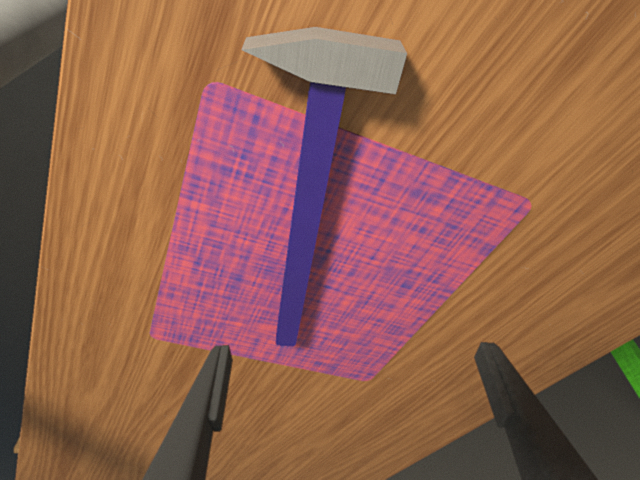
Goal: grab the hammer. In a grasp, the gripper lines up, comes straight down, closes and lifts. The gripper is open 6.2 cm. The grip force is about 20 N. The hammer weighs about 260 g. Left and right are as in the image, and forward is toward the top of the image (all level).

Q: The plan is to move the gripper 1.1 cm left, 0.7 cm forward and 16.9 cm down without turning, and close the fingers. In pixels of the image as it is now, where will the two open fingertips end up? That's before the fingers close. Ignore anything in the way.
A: [255, 77] and [367, 76]

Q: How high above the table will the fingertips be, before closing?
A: 0.4 cm

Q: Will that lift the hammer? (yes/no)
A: no
